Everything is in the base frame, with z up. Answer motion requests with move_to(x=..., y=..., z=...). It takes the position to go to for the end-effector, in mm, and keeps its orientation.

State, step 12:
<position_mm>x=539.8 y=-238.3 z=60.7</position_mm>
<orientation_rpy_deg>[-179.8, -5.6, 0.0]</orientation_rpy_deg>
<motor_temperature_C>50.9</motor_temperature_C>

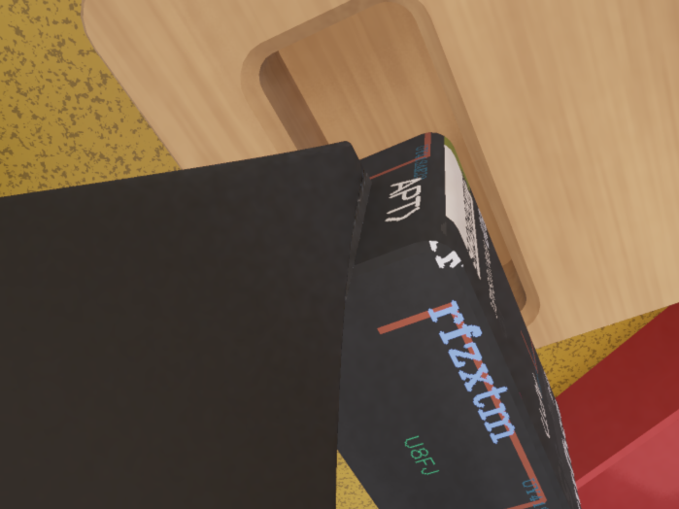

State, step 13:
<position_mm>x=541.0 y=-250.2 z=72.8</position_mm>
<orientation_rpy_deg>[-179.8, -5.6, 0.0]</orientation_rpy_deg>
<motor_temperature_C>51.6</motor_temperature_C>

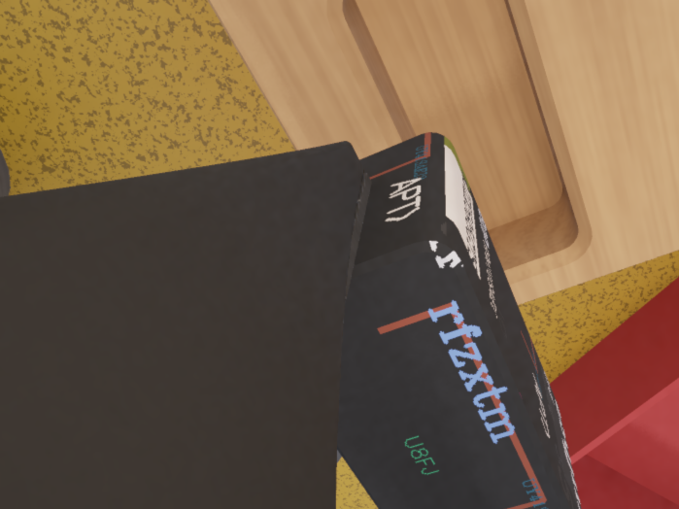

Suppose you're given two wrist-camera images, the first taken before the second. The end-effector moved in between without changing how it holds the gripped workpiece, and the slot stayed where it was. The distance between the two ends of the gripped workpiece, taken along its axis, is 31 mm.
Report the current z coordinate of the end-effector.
72.8
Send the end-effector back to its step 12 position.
move_to(x=539.8, y=-238.3, z=60.7)
